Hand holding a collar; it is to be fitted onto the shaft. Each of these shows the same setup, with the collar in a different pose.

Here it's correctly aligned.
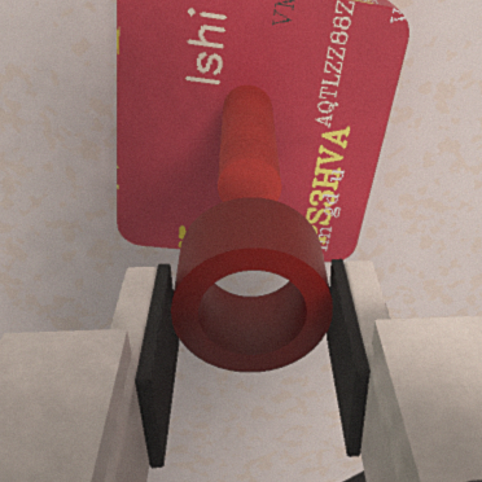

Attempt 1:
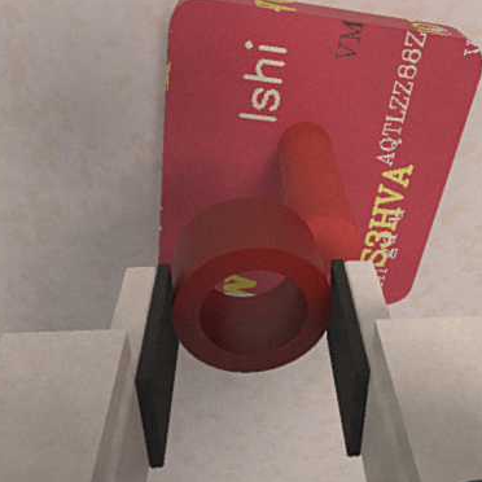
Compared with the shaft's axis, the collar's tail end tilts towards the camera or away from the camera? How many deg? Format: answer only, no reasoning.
Away, 1°
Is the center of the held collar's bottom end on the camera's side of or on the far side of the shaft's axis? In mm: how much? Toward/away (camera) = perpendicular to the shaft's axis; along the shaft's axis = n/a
Camera's side, 5 mm

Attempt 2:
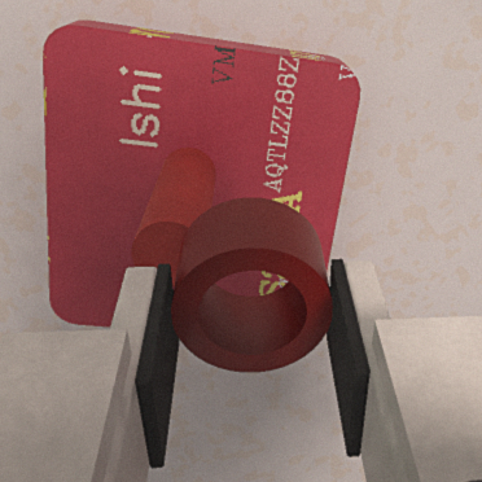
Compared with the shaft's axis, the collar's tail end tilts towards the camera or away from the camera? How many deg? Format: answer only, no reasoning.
Away, 7°
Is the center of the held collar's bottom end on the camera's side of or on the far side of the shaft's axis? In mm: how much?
Camera's side, 5 mm
